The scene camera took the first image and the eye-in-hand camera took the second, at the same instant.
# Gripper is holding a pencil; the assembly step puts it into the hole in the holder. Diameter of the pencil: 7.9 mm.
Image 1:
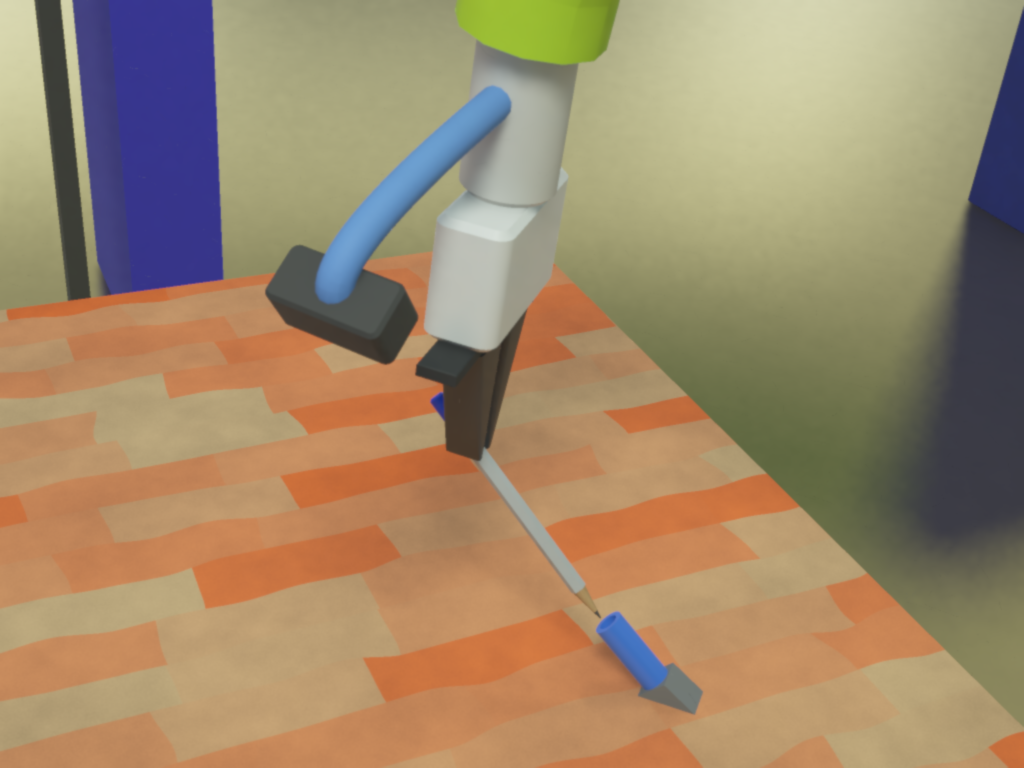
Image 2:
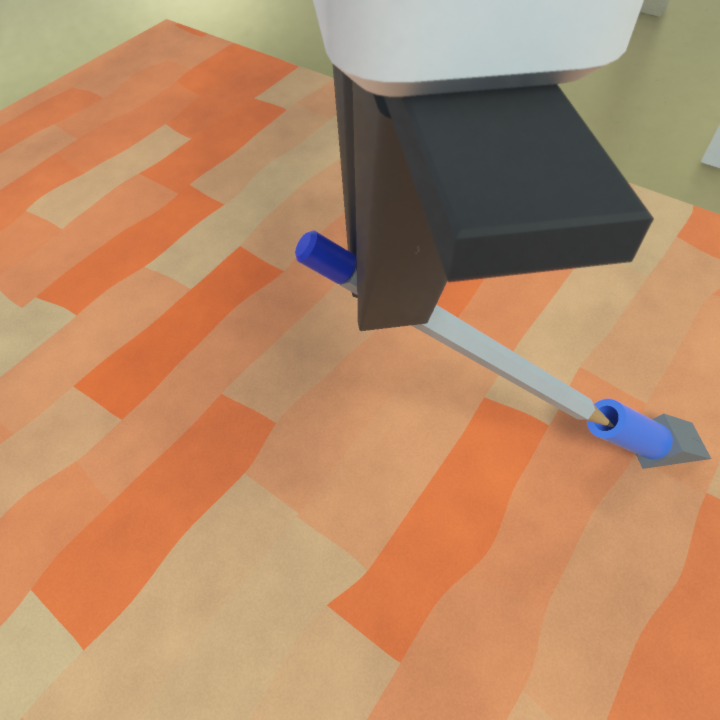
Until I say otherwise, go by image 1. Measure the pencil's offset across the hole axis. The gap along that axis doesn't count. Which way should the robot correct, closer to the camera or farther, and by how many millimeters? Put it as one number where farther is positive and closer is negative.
+7.4 mm
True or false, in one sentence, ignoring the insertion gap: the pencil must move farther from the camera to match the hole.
True, it must move farther from the camera.
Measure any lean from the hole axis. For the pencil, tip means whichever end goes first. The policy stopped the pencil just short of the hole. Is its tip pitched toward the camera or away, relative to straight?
Its tip is pitched toward the camera.
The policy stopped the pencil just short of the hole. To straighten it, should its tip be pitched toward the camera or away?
Its tip should be pitched away from the camera.
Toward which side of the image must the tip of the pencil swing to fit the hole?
Right
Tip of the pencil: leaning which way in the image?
Left
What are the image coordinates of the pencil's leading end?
(600,618)
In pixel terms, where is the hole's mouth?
(608,622)
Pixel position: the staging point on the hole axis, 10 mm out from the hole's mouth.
(595,606)
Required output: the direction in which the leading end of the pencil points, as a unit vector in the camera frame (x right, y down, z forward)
[0.59, 0.80, 0.11]
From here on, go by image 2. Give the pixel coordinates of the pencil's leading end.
(612,426)
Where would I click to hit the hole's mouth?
(605,418)
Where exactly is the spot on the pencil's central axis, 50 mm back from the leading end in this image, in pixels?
(523,373)
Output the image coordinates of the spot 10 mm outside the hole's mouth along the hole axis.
(591,411)
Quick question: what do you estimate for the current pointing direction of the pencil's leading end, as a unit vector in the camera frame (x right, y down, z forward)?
[0.76, 0.37, 0.53]
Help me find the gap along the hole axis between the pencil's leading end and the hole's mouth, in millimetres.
6.7 mm
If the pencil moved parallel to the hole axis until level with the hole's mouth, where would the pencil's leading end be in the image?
(622,430)
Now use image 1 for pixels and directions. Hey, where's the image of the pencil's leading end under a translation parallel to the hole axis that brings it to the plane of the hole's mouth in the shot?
(609,628)
